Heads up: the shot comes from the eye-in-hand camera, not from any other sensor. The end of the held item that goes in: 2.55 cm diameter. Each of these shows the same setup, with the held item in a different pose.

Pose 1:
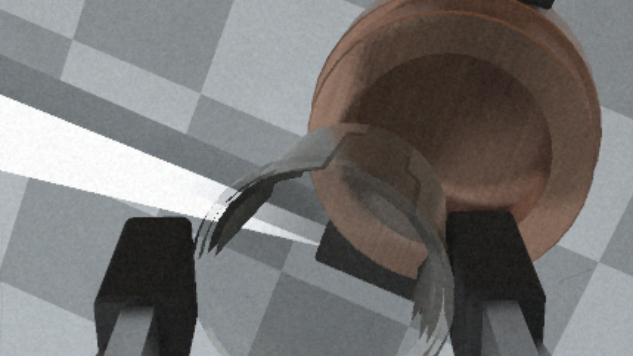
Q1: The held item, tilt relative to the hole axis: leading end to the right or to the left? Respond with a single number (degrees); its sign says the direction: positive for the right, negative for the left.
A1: +1

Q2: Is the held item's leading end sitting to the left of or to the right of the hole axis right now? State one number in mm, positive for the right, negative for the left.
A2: -10

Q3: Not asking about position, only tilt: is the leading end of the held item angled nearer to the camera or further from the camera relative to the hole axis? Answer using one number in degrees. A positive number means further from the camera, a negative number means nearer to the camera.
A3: -1
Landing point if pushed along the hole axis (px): (367, 179)
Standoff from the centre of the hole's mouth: 13 mm

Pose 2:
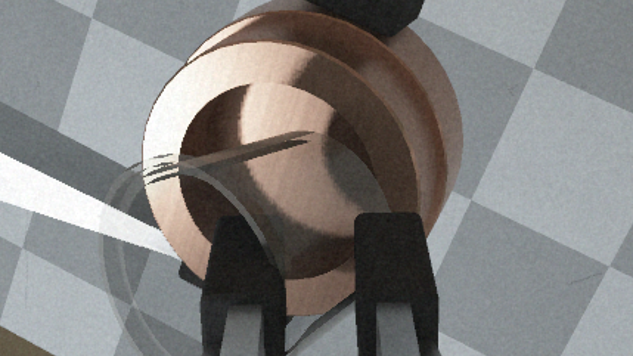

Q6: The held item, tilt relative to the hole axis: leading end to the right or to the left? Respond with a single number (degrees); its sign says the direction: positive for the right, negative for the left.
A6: +21

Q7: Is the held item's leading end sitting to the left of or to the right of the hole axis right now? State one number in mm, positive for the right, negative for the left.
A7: +8

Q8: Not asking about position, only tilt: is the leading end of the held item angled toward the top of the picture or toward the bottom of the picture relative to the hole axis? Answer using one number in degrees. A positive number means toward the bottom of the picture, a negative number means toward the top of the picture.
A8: +1
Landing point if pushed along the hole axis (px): (331, 203)
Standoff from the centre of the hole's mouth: 6 mm
